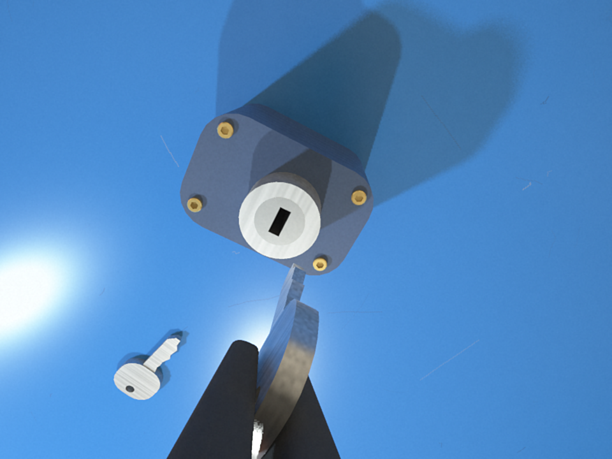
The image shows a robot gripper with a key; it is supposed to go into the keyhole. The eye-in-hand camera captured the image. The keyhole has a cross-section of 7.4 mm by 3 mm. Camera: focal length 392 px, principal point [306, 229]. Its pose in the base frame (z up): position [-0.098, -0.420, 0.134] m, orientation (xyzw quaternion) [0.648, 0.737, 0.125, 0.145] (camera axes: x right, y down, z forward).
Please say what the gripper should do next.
Move the key 6 mm to the left and 2 mm toward the viewer. Then slide it straight in.

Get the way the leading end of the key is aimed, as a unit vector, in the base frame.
[0.02, 0.03, -1.00]

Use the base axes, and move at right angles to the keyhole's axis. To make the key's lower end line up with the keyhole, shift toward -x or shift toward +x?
-x

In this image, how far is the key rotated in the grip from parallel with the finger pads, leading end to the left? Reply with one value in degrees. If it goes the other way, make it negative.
-2

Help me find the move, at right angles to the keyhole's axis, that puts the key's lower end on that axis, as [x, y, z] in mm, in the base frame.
[-2.5, -5.9, 0.0]

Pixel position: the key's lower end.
[296, 269]

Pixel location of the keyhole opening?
[279, 221]

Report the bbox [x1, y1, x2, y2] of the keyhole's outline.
[267, 206, 291, 236]

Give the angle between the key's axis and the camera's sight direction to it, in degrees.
27

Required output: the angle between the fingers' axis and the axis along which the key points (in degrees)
6

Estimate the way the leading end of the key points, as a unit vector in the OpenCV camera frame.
[0.08, -0.35, 0.93]

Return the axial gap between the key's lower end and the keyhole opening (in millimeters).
19

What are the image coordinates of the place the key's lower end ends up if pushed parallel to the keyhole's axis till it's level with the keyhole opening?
[302, 234]
